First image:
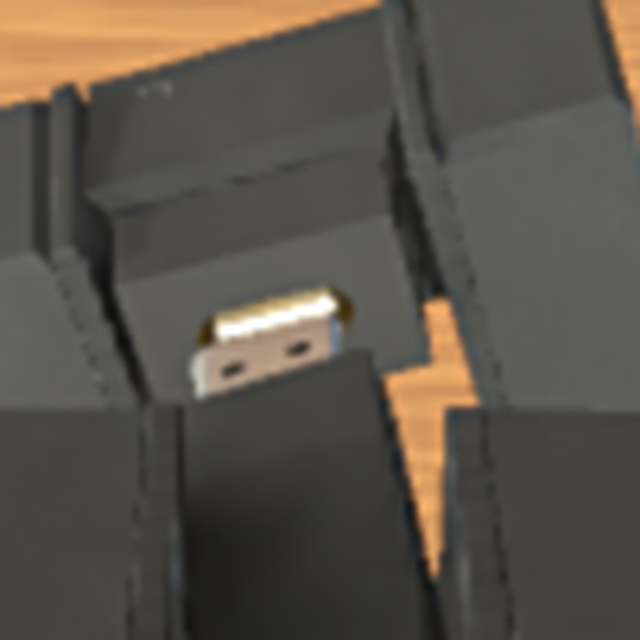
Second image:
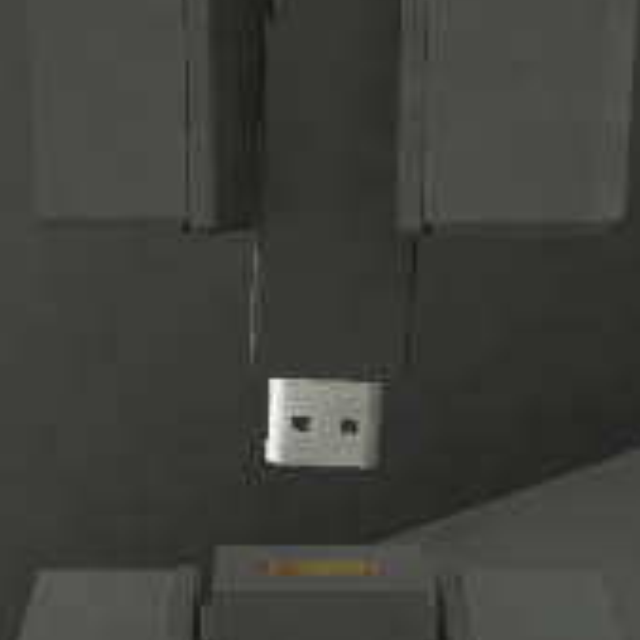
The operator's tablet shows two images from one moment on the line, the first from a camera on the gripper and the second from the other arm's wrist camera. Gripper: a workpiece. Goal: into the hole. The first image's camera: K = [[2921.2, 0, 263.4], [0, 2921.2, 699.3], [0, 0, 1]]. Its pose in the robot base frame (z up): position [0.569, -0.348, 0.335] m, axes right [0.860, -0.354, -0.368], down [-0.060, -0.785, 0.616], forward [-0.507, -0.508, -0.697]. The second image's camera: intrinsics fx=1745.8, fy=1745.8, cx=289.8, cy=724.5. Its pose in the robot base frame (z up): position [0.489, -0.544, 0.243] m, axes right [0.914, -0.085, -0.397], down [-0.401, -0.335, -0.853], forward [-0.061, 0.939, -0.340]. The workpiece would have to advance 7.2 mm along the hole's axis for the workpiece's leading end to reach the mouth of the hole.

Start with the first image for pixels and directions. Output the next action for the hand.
Swing the workpiece's tail end 3.1 degrees left, pivoting on its leading end. Shift the workpiece 0.5 mm right and 3.1 mm farther from the camera. Then push it straight in.

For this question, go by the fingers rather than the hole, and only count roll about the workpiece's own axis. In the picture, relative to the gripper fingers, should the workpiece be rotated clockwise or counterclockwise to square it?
It should be rotated clockwise.

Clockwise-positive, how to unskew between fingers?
+17.5°

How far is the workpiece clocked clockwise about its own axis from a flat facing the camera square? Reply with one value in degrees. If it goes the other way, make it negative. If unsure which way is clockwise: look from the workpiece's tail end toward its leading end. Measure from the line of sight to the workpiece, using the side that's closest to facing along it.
-8.8

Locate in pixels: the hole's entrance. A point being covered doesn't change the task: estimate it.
[275, 326]

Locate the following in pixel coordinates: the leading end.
[267, 347]

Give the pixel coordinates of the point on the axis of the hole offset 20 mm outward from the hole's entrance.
[289, 530]

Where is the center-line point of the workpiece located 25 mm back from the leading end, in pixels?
[313, 618]

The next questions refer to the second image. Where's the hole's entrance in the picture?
[319, 567]

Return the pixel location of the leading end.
[321, 463]

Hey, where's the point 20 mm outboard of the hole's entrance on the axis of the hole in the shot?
[321, 302]

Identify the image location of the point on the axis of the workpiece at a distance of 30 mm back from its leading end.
[349, 40]

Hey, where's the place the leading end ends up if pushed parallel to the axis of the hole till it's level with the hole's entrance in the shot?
[320, 553]

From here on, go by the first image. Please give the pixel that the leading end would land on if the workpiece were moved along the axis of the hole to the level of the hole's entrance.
[263, 279]
